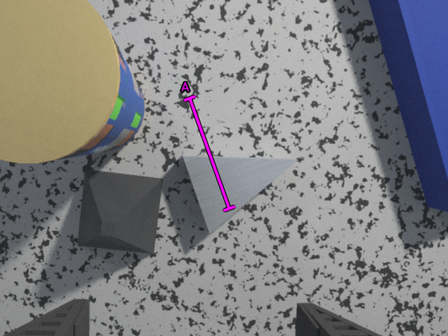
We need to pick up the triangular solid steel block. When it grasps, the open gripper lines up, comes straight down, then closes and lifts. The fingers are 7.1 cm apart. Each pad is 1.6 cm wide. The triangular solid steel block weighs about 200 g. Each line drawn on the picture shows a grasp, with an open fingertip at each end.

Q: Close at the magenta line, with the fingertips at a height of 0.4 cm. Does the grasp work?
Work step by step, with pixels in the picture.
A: Open fingertips: [189, 98] and [229, 208]
Way in: a finger hits the triangular solid steel block at [236, 210].
Answer: No.
